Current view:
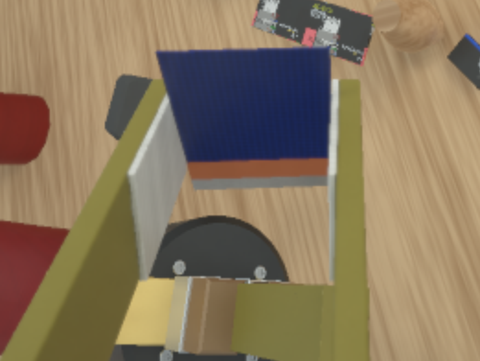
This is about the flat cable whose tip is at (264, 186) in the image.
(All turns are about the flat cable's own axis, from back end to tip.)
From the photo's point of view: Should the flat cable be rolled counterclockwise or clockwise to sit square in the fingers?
Clockwise
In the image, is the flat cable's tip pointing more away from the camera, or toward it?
Away
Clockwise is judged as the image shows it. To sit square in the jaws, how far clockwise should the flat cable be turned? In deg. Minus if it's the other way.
2
